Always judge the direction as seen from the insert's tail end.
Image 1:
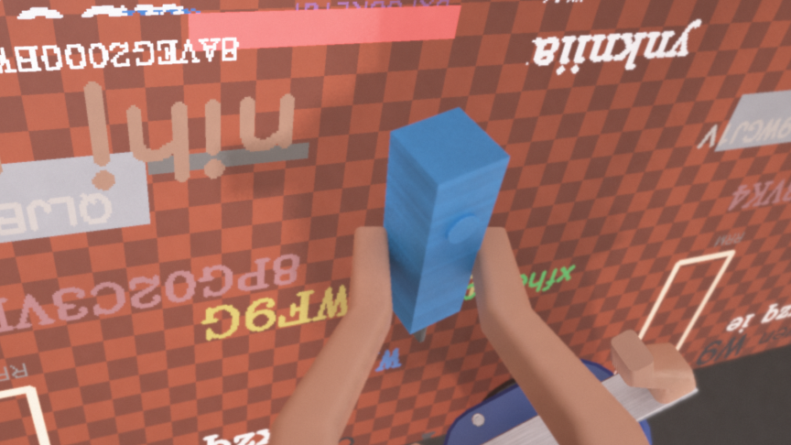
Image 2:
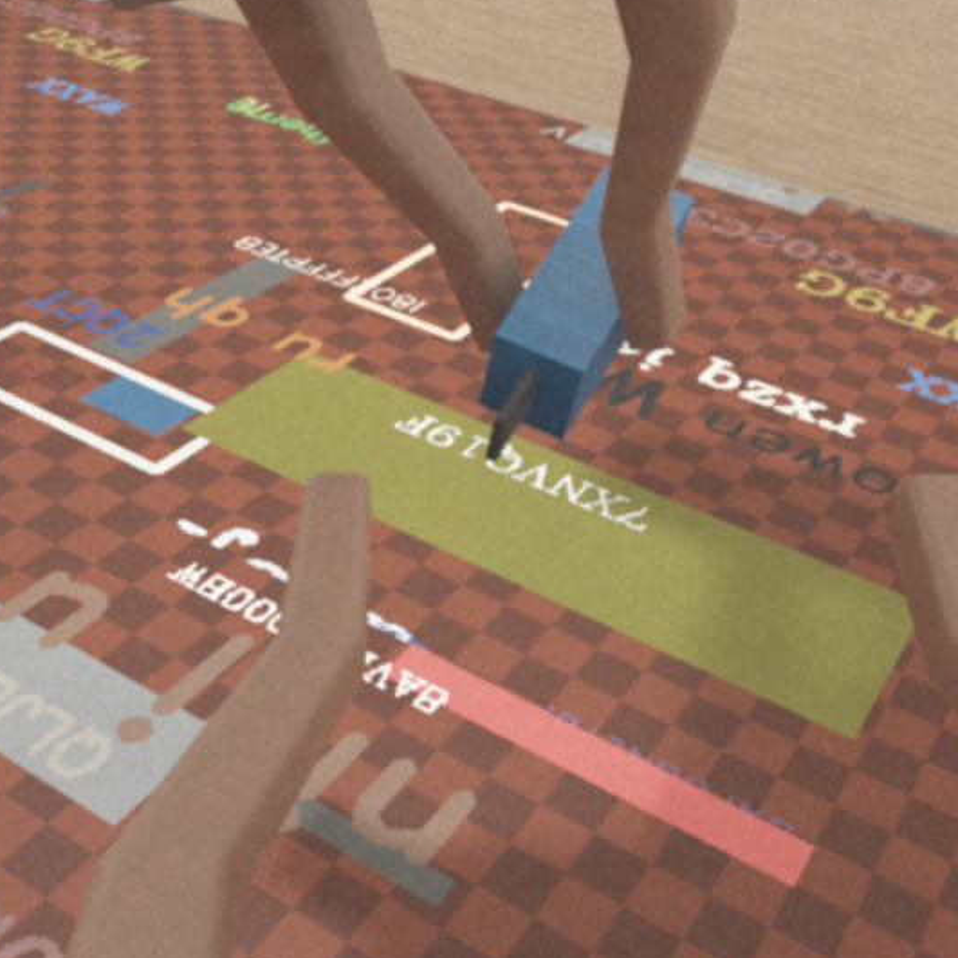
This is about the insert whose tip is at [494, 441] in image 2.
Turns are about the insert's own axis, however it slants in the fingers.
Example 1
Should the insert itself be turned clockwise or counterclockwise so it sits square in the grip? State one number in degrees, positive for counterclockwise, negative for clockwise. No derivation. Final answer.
-28
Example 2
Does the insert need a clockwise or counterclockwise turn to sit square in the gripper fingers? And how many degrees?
28° clockwise
